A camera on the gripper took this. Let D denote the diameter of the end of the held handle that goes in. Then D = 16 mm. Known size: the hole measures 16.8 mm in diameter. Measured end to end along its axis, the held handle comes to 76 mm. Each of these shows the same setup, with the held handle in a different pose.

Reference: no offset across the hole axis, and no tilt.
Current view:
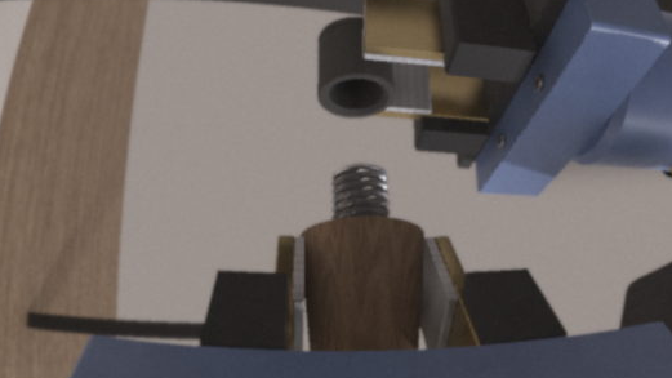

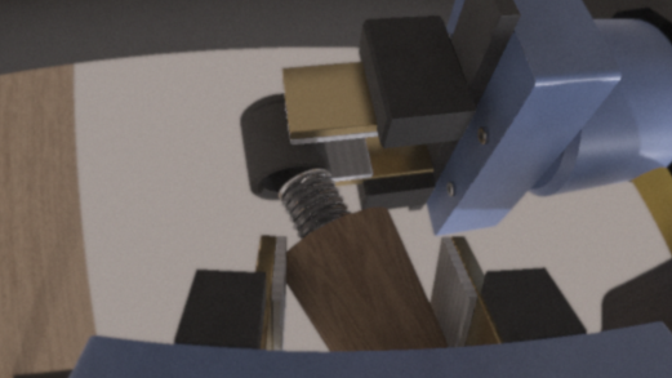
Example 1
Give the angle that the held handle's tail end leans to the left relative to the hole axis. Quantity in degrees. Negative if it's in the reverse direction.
-14

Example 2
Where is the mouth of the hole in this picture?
[291, 183]

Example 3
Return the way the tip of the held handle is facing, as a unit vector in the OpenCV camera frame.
[-0.43, -0.76, 0.48]

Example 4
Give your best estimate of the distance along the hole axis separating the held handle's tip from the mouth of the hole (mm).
2.8

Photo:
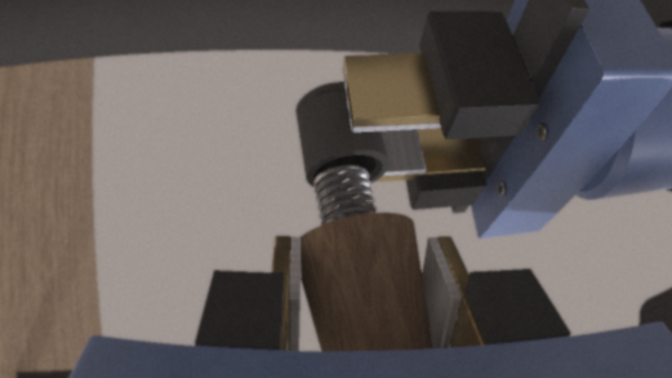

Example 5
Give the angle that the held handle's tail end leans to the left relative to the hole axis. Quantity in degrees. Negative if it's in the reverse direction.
-1

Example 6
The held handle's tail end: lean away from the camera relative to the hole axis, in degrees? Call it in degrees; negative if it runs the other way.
0

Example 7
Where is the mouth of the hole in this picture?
[348, 173]

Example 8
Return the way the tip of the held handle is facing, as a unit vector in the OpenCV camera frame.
[-0.16, -0.82, 0.55]

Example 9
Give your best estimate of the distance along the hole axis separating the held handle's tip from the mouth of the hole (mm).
0.6

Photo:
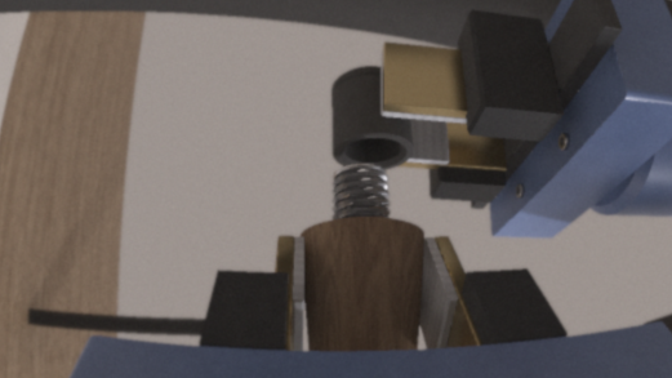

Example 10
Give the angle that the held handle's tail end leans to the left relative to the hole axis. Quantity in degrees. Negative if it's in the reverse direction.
0

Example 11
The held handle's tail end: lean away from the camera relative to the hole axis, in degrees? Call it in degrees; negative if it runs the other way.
0

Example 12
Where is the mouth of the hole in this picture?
[373, 154]

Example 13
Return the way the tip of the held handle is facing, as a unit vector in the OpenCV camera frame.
[0.03, -0.86, 0.51]

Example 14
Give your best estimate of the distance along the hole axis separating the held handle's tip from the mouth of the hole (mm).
7.9

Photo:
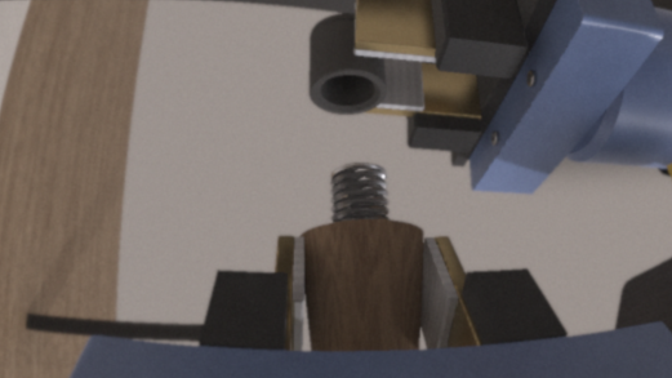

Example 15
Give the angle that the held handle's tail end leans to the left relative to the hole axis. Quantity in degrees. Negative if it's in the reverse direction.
-1

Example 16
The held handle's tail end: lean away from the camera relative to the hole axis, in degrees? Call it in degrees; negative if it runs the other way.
3

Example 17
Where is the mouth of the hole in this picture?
[348, 94]

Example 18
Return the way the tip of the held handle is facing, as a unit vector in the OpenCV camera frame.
[0.00, -0.88, 0.48]

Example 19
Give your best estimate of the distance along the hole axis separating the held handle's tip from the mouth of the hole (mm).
26.9
